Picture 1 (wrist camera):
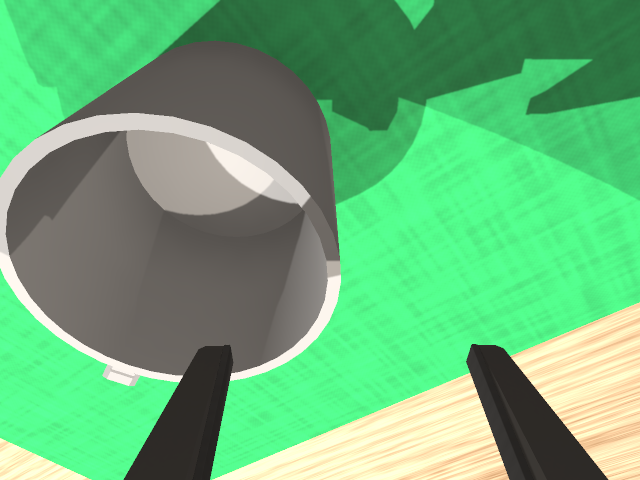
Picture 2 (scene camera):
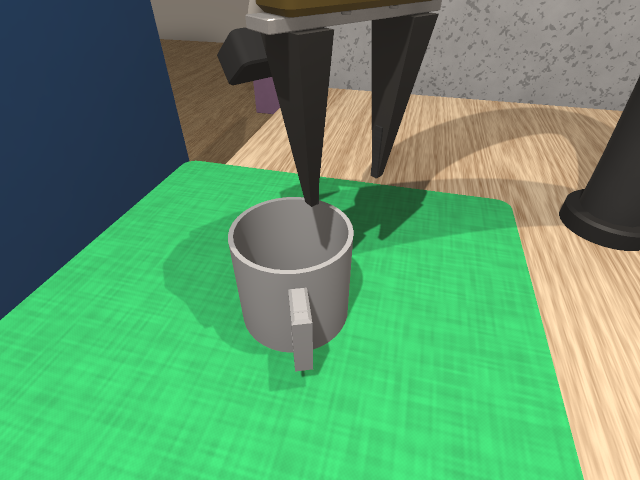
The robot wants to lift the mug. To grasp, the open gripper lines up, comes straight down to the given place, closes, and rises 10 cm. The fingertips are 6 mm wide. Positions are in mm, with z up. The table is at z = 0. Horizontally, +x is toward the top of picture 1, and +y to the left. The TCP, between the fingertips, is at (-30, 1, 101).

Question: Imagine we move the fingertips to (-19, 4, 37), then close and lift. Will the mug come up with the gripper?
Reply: Yes
